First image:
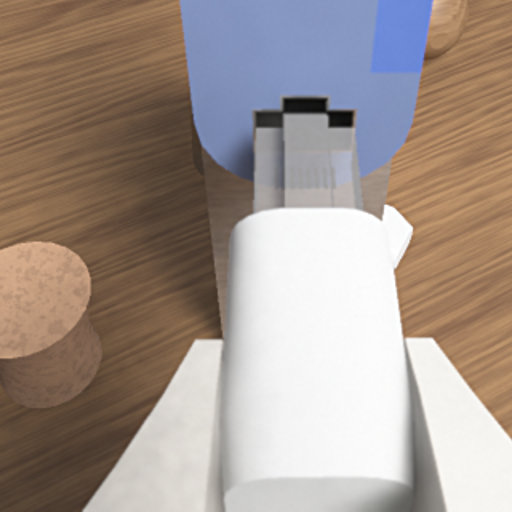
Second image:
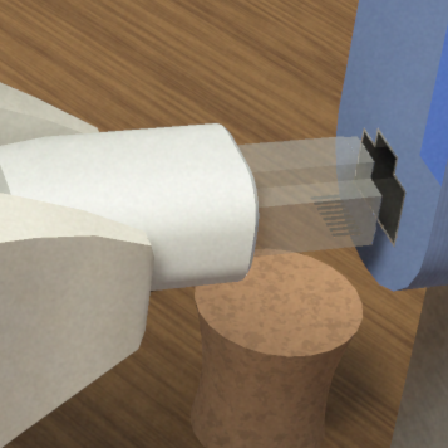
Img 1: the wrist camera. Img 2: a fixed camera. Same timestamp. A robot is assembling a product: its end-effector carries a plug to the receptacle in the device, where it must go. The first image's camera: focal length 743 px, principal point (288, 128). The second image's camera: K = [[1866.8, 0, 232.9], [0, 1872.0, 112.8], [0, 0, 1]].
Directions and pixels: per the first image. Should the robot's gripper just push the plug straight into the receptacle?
Yes. It's lined up and straight, so guide it straight in.
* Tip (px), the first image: (304, 145)
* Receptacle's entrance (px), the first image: (304, 131)
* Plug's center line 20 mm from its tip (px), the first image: (310, 287)
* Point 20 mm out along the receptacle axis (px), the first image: (309, 267)
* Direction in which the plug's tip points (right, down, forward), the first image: [-0.01, -0.70, 0.71]
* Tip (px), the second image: (359, 189)
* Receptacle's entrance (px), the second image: (379, 186)
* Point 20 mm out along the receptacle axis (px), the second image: (210, 202)
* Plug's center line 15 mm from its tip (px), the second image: (232, 201)
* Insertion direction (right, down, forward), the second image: [0.94, -0.07, 0.33]
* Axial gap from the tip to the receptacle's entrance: 2 mm
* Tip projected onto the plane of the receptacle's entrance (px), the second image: (379, 187)
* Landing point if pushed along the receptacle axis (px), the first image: (304, 131)
